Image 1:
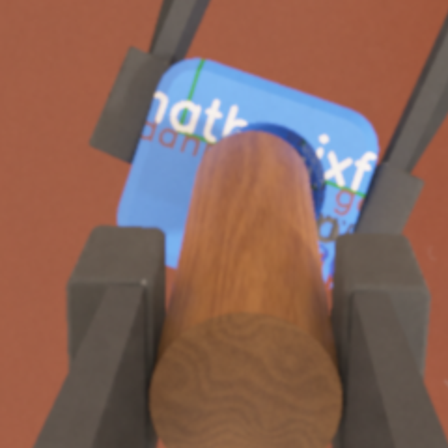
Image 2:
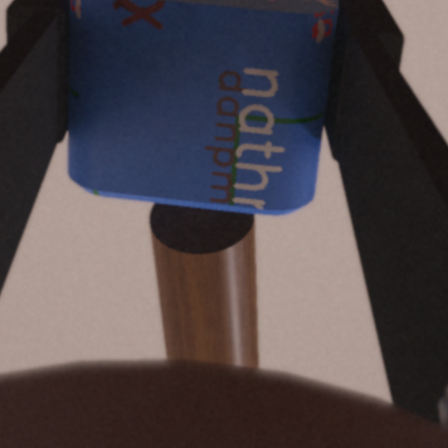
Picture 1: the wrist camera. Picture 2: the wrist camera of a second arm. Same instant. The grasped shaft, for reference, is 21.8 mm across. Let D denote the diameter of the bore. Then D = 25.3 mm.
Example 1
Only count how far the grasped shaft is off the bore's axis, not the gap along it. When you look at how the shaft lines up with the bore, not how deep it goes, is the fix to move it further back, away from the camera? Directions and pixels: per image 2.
No
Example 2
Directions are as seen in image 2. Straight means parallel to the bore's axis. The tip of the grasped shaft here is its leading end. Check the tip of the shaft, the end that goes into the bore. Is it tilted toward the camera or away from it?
Toward the camera
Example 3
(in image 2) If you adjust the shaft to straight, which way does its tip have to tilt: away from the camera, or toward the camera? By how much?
Away from the camera, 14.9 degrees
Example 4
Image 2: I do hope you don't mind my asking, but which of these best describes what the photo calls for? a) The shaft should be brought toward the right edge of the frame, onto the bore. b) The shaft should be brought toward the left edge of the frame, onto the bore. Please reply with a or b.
a
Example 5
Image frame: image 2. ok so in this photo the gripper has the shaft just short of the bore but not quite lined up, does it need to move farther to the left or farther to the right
farther to the right
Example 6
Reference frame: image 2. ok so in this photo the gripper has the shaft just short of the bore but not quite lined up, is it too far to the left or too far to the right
too far to the left
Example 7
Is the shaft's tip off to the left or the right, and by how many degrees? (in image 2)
The left, 6.3°
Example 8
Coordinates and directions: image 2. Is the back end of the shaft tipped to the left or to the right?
right
